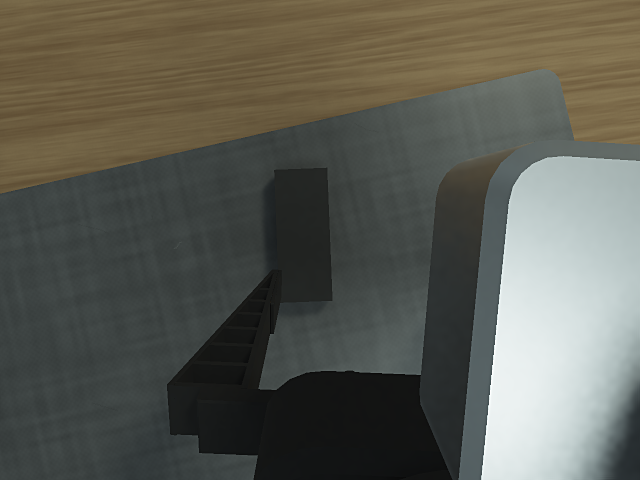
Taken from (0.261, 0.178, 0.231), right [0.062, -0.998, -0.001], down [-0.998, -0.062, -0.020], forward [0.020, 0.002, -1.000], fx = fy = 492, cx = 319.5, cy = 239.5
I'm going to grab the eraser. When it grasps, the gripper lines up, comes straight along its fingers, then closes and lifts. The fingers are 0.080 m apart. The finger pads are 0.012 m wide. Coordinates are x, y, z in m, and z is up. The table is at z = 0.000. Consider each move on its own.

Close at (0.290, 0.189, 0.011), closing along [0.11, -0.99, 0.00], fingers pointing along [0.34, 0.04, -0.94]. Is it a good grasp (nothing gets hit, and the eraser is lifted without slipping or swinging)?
Yes

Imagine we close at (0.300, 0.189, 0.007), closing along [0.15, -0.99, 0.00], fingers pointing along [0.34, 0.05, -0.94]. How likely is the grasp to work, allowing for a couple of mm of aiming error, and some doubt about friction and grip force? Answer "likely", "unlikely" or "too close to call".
likely

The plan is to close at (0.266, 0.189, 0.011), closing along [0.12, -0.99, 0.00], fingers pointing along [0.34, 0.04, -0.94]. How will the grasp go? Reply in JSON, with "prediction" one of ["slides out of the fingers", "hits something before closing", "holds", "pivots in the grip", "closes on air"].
{"prediction": "holds"}

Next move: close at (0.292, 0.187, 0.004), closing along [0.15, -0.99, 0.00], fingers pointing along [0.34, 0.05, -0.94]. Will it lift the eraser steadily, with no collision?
Yes.

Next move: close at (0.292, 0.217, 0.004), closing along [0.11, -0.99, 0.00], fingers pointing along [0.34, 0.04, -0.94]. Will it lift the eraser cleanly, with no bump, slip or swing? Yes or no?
No

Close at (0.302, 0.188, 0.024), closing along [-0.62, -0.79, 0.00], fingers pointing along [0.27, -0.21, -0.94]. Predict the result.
The fingers miss it, and close on air.

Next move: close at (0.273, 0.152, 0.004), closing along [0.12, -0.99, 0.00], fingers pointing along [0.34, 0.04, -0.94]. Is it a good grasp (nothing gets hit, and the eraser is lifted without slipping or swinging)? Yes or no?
No

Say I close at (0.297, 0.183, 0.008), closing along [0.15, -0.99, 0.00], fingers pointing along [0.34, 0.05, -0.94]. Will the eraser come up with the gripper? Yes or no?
Yes

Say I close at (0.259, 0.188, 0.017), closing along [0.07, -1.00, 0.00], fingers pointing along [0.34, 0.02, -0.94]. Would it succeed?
No.

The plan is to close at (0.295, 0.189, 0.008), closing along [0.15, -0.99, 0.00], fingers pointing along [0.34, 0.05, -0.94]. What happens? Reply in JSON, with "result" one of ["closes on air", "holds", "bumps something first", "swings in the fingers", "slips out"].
{"result": "holds"}
